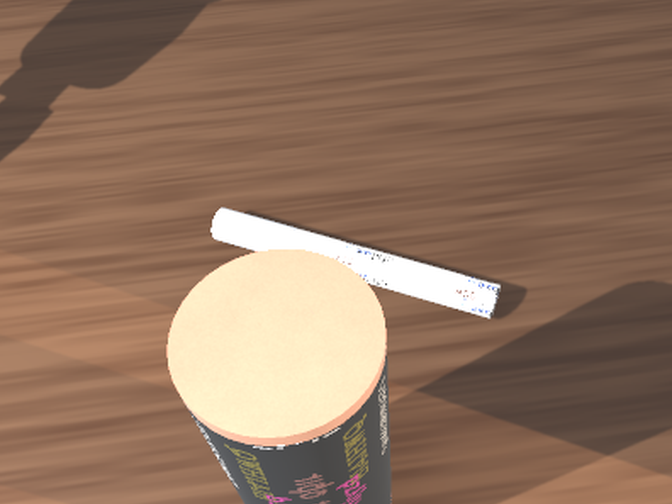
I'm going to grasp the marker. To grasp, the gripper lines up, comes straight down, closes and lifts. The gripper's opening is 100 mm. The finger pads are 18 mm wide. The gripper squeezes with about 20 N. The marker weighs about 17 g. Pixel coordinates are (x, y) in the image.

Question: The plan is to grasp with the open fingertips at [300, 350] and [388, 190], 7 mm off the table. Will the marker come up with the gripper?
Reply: Yes
